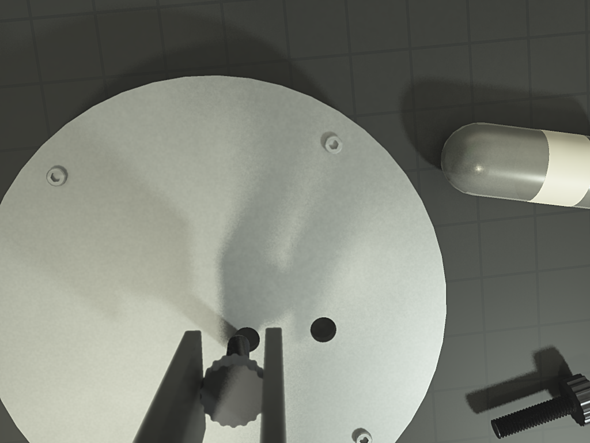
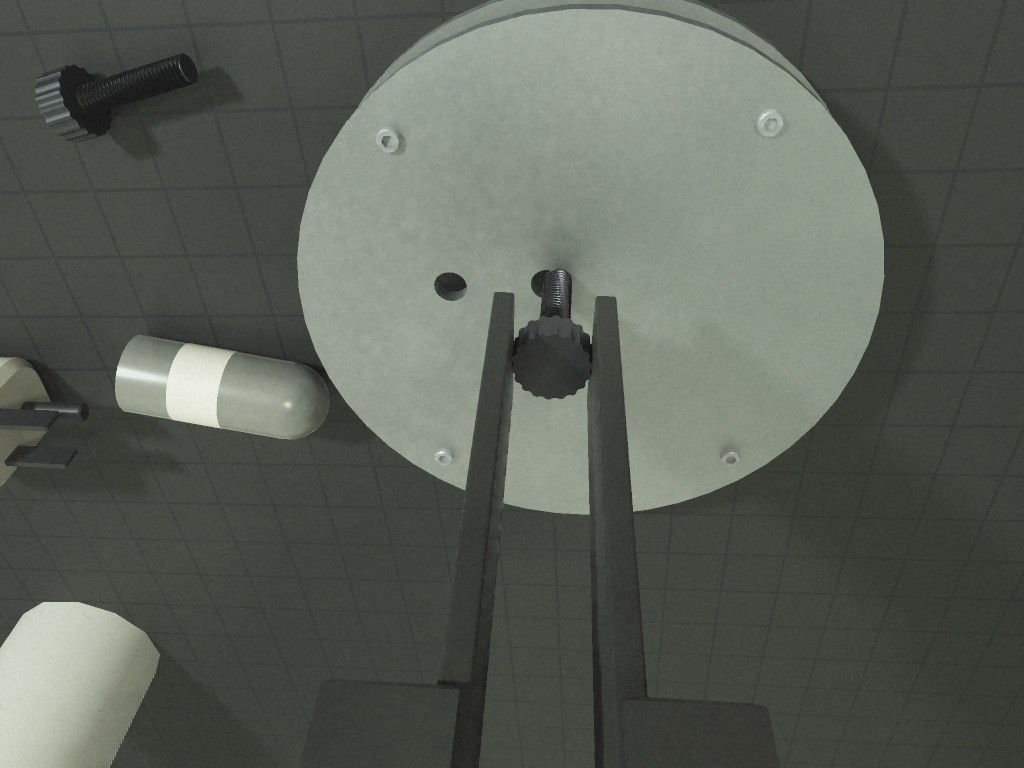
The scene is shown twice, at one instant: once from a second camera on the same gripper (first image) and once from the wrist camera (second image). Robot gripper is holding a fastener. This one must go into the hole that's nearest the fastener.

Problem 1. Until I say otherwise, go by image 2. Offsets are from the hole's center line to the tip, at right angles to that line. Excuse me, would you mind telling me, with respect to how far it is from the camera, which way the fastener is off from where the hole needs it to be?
Too near the camera
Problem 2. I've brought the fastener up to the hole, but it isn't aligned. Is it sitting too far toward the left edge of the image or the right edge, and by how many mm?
The right edge, 2 mm
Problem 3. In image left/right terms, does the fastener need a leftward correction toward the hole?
Yes
